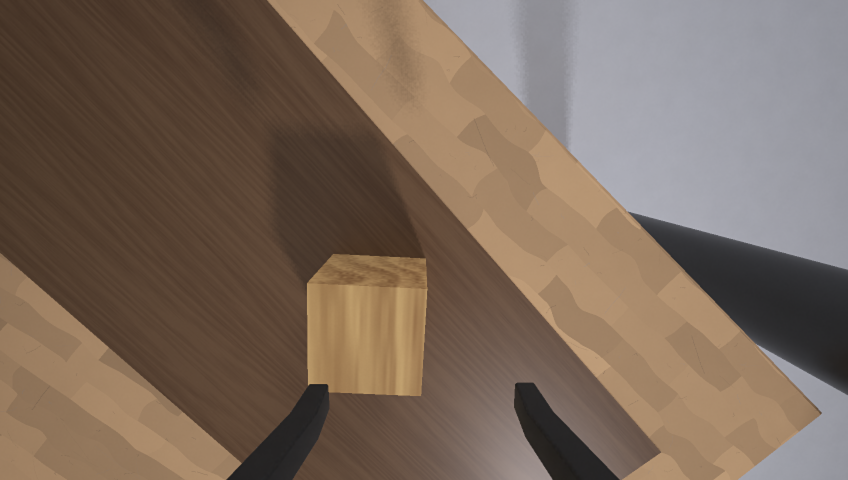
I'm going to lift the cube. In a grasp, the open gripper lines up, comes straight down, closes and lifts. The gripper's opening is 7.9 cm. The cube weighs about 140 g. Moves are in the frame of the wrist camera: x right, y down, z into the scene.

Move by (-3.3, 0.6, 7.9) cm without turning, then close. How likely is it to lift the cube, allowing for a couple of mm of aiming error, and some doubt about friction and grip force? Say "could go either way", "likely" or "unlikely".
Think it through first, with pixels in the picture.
Open fingertips: (306, 356) and (432, 355)
Their height above the table: 2.9 cm
Way in: clear.
The fingers overlap it by 3.3 cm from their tips.
Width at the pads: 6.1 cm
Once gripped, the pads press on it head-on.
Weight: about 140 g
Center of mass: (372, 318), 2.9 cm horizontally from the middle of where it's gripped
The pads can hold that.
Answer: likely
